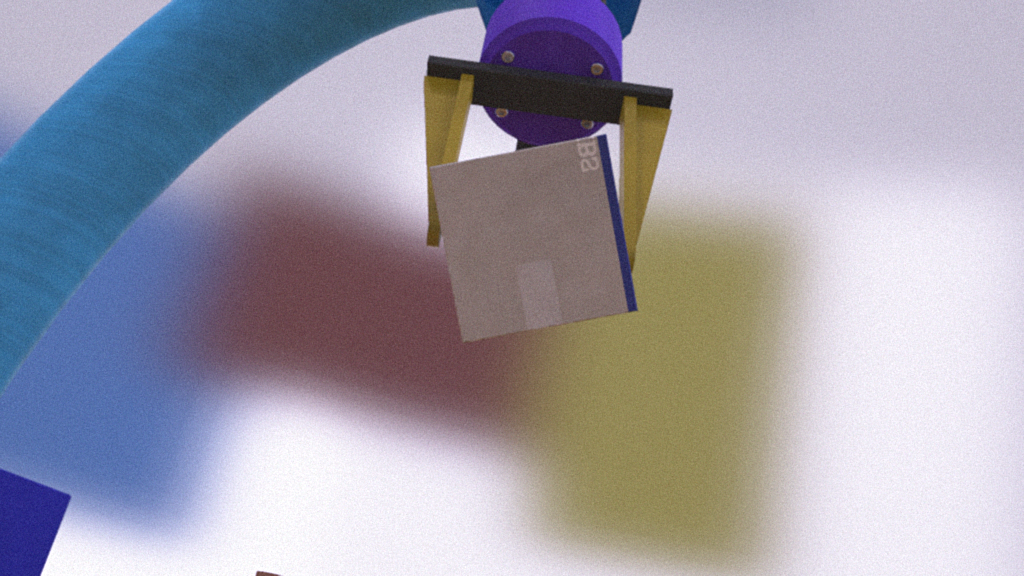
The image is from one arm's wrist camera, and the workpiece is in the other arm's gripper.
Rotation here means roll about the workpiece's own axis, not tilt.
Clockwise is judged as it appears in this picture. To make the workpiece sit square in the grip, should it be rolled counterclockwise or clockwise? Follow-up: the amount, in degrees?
Clockwise, 18°
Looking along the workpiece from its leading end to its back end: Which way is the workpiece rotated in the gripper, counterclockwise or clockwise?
Counterclockwise
